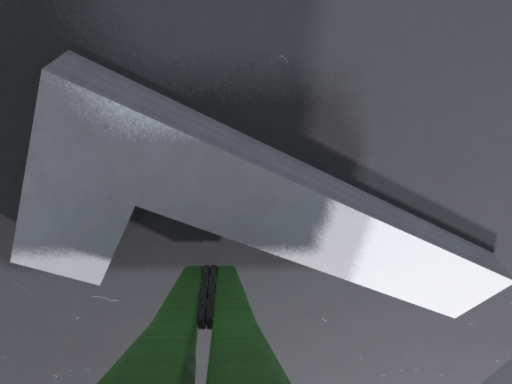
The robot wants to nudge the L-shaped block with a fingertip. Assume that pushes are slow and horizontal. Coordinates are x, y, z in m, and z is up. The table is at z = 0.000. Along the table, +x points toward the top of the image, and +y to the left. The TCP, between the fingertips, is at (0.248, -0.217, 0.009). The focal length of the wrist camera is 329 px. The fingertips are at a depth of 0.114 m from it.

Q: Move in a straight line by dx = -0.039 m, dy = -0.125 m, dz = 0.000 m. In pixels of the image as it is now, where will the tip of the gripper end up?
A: (508, 317)

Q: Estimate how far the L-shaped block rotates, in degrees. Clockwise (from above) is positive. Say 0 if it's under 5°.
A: 0

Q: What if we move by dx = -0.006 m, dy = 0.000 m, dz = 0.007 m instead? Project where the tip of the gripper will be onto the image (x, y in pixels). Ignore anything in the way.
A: (210, 298)
